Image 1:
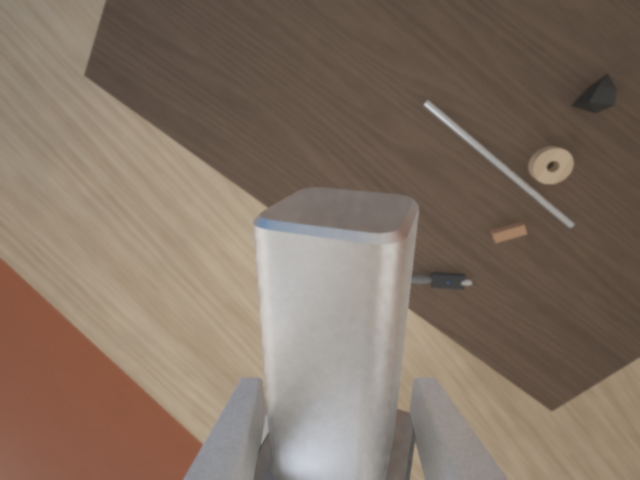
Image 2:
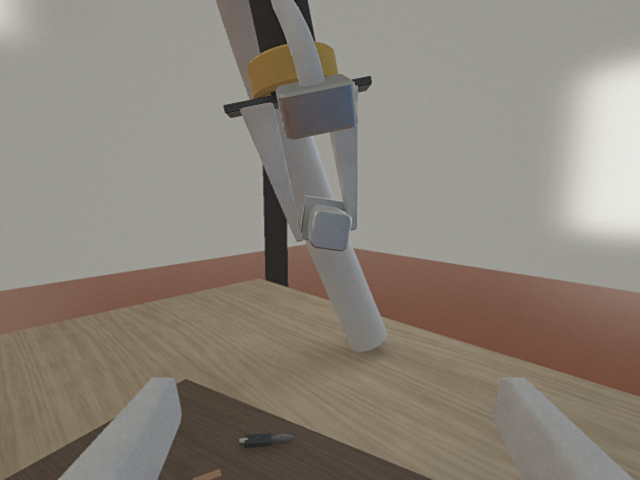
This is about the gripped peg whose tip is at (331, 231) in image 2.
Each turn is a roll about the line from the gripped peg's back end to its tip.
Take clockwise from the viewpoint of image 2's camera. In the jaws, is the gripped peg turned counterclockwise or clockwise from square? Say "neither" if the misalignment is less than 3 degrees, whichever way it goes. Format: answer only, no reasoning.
clockwise

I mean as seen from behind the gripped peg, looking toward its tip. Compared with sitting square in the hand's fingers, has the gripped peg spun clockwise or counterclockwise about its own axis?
counterclockwise

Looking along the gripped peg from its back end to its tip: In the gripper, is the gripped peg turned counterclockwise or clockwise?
counterclockwise

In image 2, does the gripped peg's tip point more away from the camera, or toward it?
toward

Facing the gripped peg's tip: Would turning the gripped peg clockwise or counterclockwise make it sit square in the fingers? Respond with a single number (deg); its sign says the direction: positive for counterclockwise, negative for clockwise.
+21
